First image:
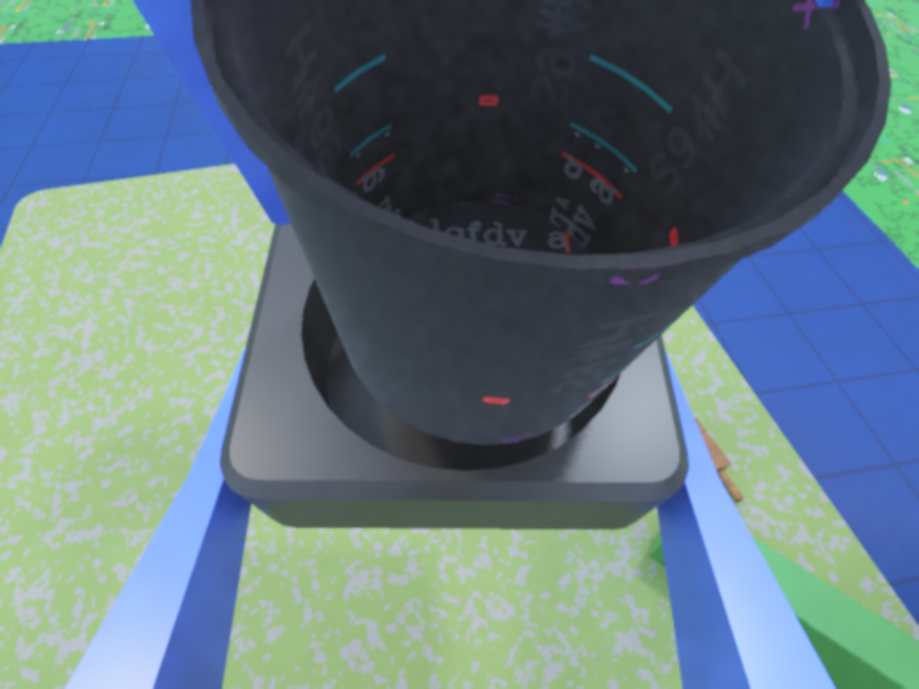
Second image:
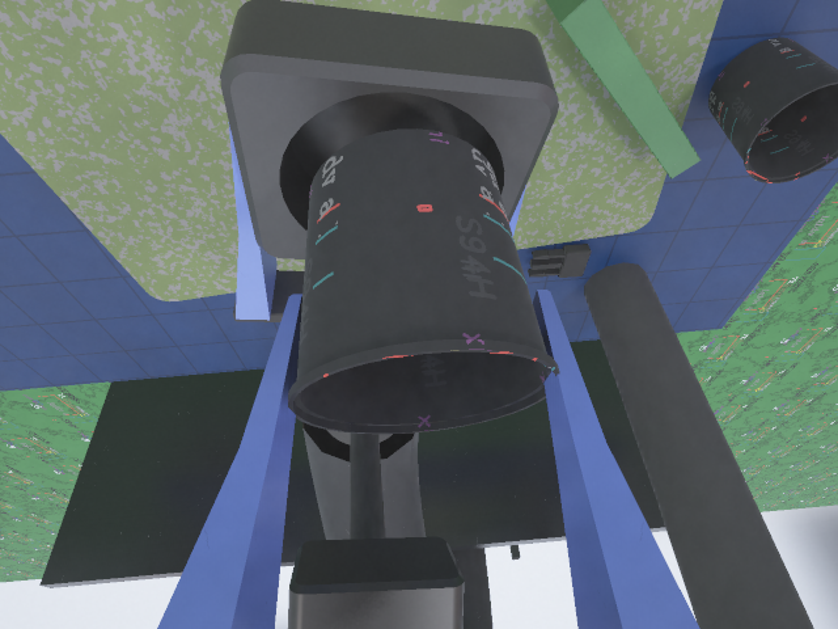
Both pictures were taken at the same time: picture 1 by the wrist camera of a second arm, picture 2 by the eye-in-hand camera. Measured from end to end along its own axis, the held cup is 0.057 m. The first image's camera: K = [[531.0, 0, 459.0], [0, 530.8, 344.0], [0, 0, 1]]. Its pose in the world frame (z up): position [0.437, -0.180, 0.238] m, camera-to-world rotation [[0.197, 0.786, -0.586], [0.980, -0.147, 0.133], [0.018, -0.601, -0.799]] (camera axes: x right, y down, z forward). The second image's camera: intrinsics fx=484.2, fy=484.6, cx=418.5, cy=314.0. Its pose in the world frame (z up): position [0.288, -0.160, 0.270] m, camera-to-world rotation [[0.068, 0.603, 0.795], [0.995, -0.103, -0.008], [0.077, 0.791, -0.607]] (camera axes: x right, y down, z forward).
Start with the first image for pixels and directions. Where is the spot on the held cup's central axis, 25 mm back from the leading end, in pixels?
[499, 220]
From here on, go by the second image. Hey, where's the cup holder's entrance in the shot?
[393, 192]
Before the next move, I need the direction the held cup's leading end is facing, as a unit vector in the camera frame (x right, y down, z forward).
[-0.10, -0.89, 0.44]
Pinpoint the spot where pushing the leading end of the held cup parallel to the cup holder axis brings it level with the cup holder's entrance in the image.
[403, 195]
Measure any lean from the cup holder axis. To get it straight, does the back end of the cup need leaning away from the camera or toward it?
Toward the camera
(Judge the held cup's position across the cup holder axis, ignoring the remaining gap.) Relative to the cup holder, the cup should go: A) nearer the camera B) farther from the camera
A
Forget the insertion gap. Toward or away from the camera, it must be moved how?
Toward the camera
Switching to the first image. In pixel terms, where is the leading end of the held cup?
[481, 308]
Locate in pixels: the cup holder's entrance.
[464, 311]
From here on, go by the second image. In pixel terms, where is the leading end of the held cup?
[404, 201]
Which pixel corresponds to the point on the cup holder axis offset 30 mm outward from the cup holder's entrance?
[396, 281]
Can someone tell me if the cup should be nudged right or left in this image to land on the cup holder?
It should be nudged left.
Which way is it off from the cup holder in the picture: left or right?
Right
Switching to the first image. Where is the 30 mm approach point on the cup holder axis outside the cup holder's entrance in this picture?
[469, 192]
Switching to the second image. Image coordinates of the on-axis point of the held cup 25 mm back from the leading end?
[412, 279]
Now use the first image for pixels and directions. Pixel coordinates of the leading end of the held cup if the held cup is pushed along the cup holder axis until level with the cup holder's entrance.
[480, 315]
